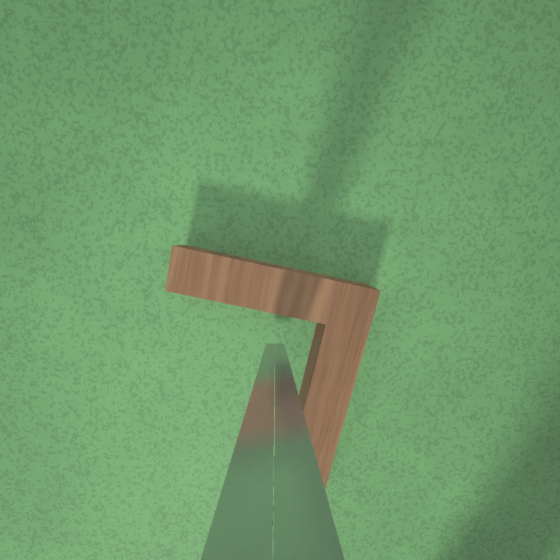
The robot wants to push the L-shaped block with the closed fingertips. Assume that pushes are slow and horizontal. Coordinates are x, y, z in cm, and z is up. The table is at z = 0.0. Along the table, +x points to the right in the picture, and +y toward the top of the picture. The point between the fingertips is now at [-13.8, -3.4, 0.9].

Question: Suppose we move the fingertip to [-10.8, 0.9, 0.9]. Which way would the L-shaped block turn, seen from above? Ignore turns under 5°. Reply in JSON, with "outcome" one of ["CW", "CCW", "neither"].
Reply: {"outcome": "CW"}
